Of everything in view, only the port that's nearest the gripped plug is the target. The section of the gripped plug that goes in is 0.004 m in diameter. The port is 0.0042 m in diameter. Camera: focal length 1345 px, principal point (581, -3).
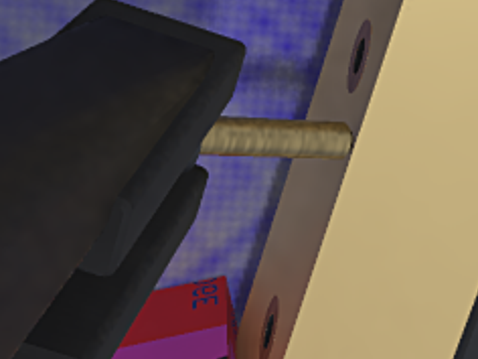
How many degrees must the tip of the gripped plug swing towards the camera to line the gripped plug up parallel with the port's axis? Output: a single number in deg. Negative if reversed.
18
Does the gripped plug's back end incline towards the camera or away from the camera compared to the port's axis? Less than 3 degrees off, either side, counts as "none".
Towards
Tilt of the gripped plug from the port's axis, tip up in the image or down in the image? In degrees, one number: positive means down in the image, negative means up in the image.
-7
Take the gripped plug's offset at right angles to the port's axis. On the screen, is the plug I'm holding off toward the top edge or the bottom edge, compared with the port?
bottom
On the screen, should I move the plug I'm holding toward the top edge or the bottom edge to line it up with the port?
top
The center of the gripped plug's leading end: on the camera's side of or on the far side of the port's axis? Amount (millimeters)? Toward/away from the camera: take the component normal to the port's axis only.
Camera's side, 6.3 mm
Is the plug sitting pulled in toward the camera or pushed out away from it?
Pulled in toward the camera, 6.3 mm.
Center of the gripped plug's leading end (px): (346, 140)
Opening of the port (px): (359, 56)
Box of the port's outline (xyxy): [353, 37, 365, 74]
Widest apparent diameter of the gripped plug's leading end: 26 px
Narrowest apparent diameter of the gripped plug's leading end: 13 px
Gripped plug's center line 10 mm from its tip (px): (261, 137)
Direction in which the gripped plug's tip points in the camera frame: [0.77, 0.10, 0.63]
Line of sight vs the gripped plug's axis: 60 degrees
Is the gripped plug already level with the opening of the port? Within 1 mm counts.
Yes
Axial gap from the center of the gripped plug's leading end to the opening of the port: 0.6 mm
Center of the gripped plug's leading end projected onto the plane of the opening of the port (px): (352, 141)
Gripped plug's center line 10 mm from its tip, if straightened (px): (254, 122)
